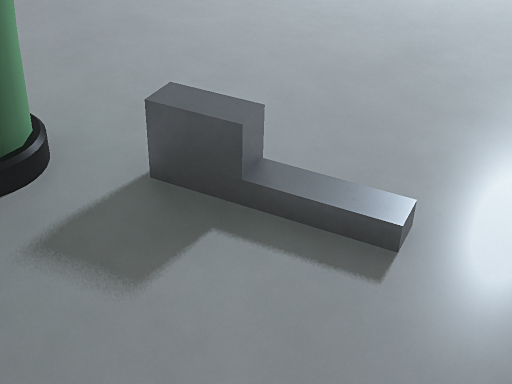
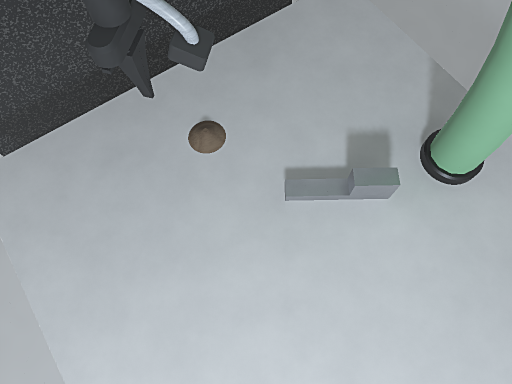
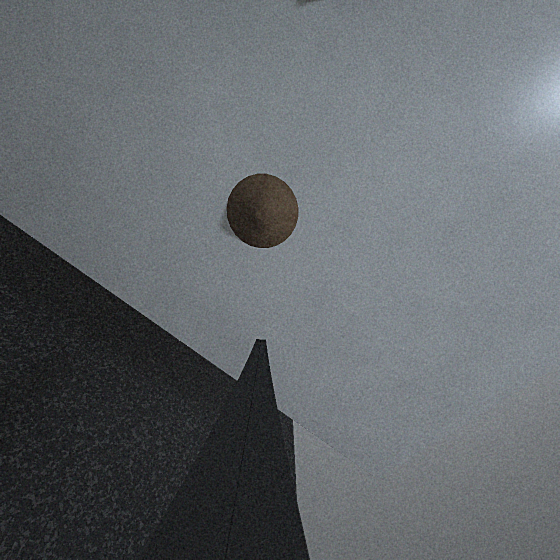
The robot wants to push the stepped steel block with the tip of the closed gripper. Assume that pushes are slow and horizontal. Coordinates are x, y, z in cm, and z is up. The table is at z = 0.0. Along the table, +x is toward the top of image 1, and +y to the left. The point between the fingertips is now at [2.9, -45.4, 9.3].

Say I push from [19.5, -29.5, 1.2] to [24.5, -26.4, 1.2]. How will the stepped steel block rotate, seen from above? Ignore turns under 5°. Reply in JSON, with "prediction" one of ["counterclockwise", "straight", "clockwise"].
{"prediction": "counterclockwise"}
